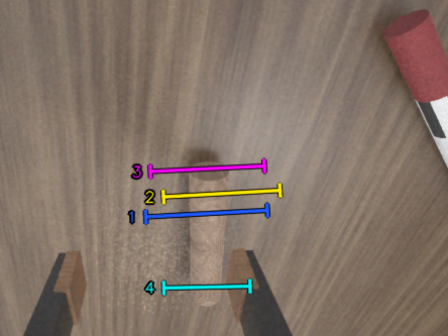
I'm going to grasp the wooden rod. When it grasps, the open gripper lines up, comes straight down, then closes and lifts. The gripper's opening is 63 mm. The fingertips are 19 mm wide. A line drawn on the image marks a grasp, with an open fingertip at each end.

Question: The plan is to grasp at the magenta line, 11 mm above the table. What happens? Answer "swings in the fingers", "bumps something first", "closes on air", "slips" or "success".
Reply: success
